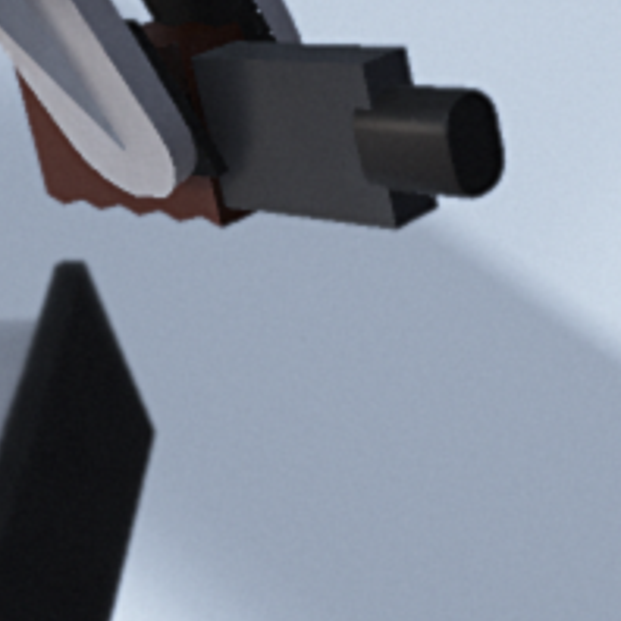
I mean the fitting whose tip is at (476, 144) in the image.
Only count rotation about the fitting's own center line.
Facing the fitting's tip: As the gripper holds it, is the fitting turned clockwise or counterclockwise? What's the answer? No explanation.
clockwise
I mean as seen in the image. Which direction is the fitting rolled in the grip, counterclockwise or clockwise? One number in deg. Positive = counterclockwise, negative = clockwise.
-18.5
